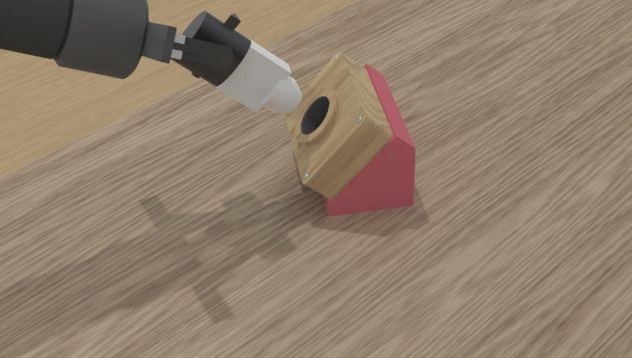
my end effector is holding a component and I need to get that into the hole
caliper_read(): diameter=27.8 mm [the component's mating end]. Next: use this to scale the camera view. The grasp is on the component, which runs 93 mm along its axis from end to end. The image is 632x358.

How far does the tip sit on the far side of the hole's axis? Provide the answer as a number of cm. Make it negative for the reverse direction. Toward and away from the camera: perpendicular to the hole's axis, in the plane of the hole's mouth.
0.00
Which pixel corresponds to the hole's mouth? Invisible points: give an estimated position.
(314, 115)
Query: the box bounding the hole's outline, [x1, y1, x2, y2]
[301, 97, 328, 133]
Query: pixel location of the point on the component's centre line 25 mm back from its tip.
(266, 84)
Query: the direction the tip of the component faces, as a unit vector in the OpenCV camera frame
[0.75, 0.44, 0.49]
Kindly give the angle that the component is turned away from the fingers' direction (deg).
18
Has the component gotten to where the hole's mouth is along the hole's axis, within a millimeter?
no
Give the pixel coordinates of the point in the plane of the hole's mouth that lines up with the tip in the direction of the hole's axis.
(314, 115)
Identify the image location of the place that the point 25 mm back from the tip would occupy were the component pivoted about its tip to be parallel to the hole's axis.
(266, 84)
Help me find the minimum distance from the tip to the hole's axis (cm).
0.00
